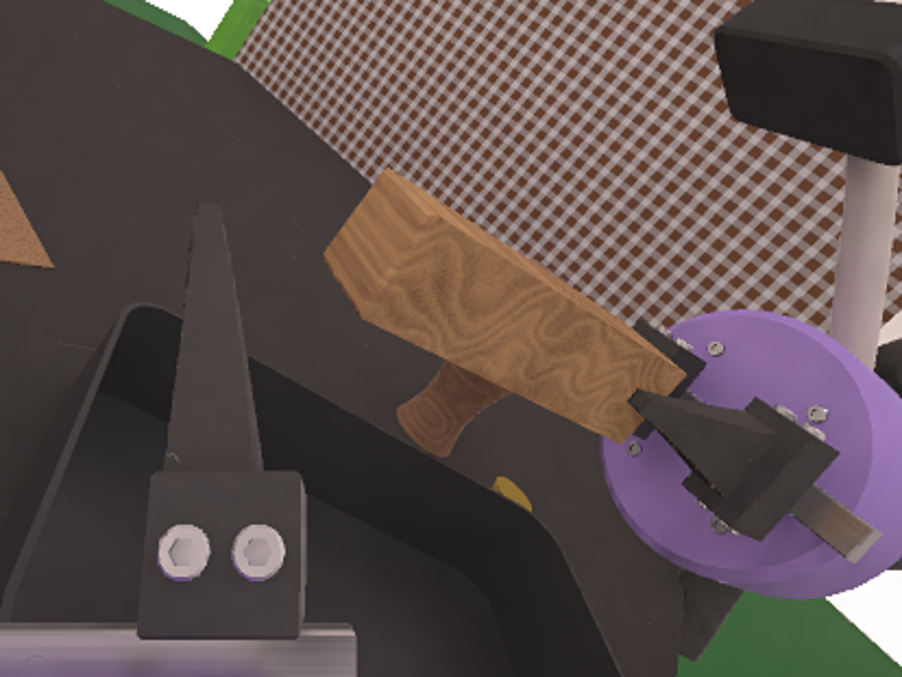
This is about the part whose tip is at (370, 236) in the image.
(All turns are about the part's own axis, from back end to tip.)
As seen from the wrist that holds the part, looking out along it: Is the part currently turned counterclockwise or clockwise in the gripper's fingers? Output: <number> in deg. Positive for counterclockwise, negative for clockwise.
4
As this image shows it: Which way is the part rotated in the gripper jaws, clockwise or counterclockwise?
clockwise
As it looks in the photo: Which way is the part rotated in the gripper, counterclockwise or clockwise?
clockwise
